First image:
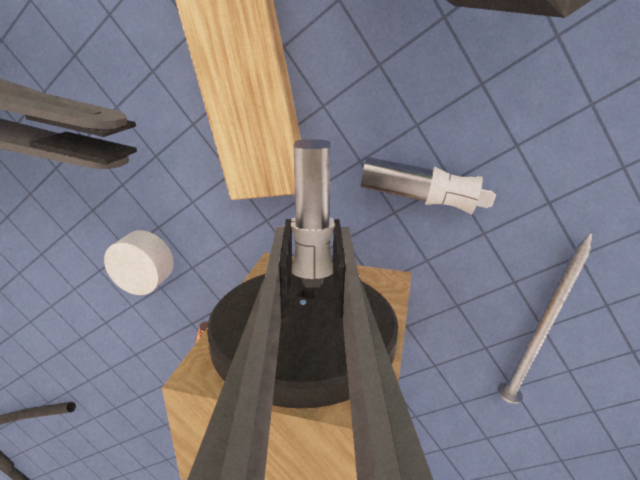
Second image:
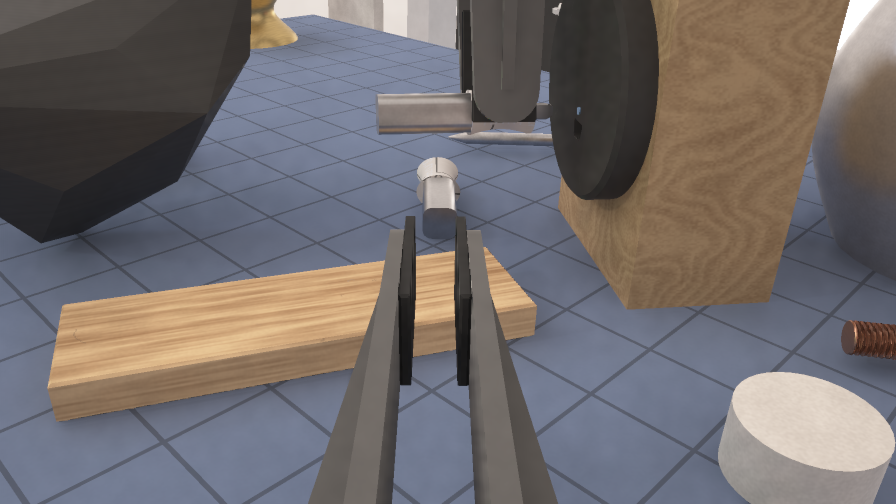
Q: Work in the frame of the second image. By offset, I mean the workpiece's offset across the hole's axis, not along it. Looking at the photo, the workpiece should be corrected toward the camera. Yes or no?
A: Yes
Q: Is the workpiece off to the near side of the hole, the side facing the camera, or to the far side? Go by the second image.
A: far
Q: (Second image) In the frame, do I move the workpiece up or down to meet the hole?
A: down
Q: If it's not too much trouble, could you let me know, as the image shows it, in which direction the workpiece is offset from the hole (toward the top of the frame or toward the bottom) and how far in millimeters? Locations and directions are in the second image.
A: Toward the top of the frame, 5 mm
